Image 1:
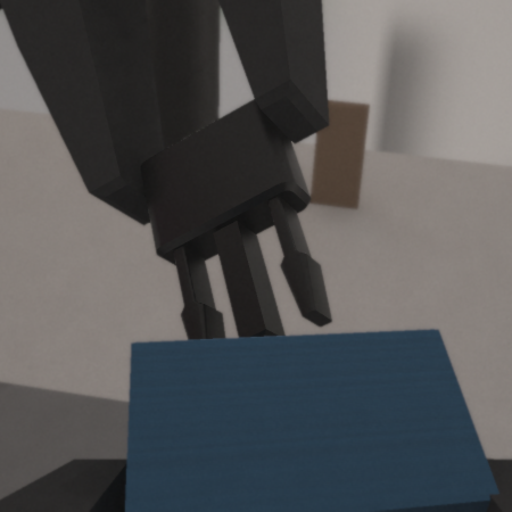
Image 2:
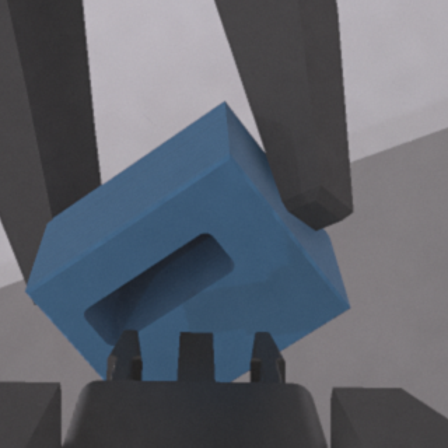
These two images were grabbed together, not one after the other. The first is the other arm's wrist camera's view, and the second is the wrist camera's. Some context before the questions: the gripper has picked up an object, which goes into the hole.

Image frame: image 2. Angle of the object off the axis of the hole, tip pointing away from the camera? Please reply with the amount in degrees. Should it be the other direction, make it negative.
16
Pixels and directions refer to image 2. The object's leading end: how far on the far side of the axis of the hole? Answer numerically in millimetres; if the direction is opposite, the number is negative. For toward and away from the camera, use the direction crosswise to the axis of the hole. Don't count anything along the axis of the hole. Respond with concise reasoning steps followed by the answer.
Image 2: tip at [196, 355], hole at [158, 290]
Image 1: tip at [264, 343], hole at [298, 386]
Let g be the gap along the axis, d the offset away from image 2's camera, and s the offset to the right in image 2
s ≈ 5.7 mm
In image 2 it looks 8.1 mm out along the axis: 0.54 g + 0.84 d - 0.03 s = 8.1
In image 1 it looks 6.8 mm out along the axis: 0.84 g - 0.49 d - 0.23 s = 6.8
Solving: g = 11.2 mm, d = 2.6 mm
Final answer: 2.6
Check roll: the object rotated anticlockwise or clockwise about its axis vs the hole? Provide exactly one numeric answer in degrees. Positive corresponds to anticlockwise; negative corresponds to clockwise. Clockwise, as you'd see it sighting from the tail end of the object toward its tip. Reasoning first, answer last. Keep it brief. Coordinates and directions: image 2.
Across its tip, its midline runs from [121, 354] to [270, 356]
Matched to the hole, that would run from [136, 399] to [256, 311]
So it's rolled about 37° clockwise
Final answer: -37
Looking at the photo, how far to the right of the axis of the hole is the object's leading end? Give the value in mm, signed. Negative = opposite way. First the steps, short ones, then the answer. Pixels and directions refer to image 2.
Tip at [196, 355], hole at [158, 290]
Gap along the axis ≈ 11.2 mm
Pushed straight in, it lands at [196, 308]
Its miss has a component of 38.2 px to the right
Scale that way ≈ 6.73 px/mm
Offset = 38.2 / 6.73 = 5.7 mm
Final answer: 5.7
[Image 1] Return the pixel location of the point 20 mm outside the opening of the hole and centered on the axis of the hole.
[279, 272]
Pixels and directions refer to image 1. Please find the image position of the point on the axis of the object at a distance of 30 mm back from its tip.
[222, 182]
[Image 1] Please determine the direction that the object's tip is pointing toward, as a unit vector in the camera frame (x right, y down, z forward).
[0.27, 0.78, -0.56]
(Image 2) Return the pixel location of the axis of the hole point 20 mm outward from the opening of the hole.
[152, 378]
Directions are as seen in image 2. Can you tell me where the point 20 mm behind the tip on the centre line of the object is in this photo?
[195, 420]
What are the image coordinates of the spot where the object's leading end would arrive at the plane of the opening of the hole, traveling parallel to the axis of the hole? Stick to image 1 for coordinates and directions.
[273, 411]
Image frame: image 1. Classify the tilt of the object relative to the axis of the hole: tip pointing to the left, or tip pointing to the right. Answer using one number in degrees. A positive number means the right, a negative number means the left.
6
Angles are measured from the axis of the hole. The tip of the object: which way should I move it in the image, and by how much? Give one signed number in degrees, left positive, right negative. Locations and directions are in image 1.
6°
